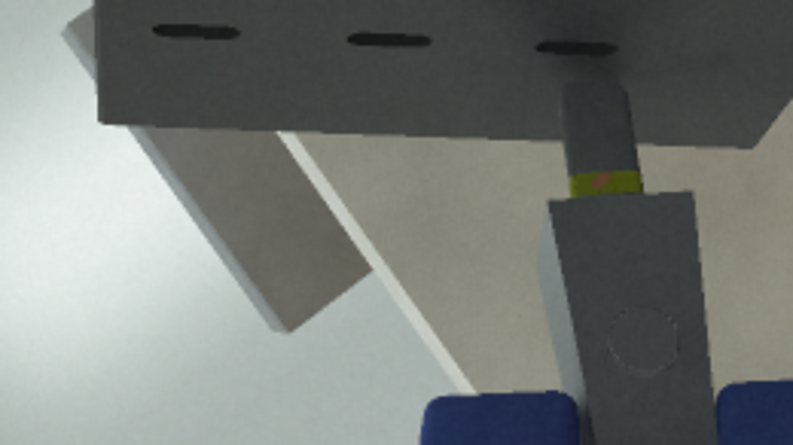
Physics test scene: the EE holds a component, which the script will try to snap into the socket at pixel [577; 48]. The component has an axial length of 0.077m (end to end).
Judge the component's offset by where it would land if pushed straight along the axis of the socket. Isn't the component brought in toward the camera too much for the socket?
No
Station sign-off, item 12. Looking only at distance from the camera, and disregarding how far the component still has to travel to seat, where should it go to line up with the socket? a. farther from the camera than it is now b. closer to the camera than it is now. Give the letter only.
b
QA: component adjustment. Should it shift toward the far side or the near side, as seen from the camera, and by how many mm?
Near side, 5.7 mm
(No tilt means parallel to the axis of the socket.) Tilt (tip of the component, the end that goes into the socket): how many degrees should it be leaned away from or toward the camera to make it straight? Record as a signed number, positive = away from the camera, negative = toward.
-10°
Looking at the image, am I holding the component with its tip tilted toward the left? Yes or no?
Yes
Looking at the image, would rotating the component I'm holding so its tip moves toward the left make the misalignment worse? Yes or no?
Yes
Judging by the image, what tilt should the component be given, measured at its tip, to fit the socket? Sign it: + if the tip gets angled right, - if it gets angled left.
6°
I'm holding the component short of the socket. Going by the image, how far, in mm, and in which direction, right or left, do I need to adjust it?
0.8 mm, left
